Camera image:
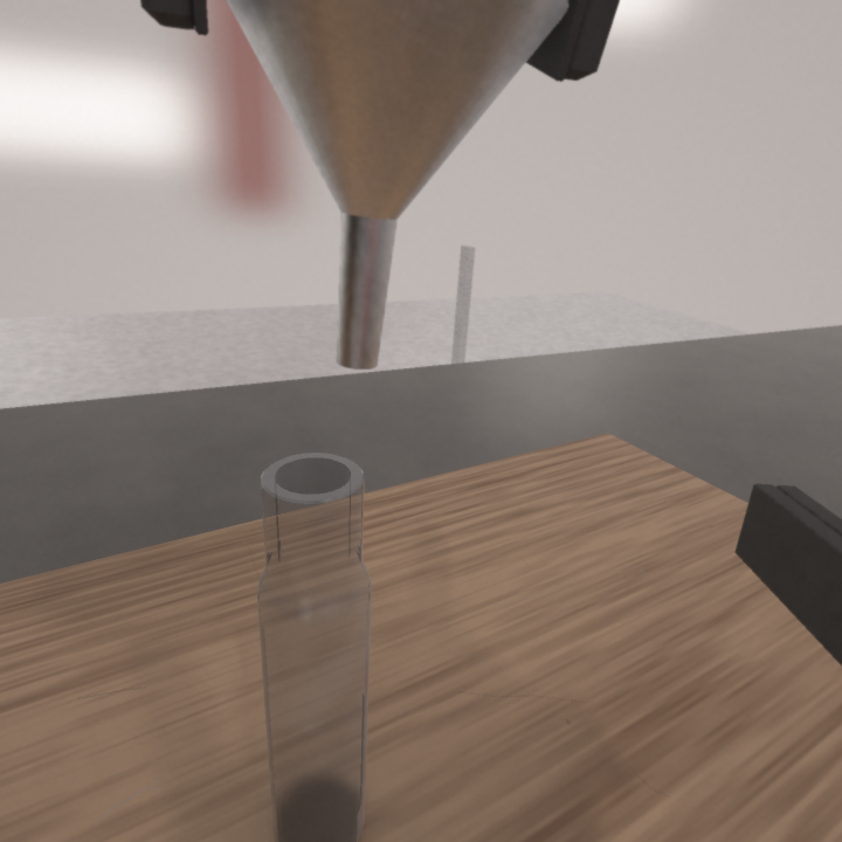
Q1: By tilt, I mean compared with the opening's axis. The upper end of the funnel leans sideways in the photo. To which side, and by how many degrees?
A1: Right, 4°
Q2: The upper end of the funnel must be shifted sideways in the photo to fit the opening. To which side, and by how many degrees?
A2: Left, 4°
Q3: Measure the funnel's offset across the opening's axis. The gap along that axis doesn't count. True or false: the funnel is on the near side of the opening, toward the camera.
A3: False
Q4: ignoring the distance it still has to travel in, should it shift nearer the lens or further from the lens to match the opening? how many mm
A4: nearer the lens, 4.5 mm
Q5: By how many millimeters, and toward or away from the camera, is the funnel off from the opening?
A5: 4.5 mm away from the camera.
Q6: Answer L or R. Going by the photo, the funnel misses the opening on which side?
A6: R
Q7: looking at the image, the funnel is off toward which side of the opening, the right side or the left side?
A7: the right side
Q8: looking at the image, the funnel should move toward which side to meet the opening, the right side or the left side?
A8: the left side
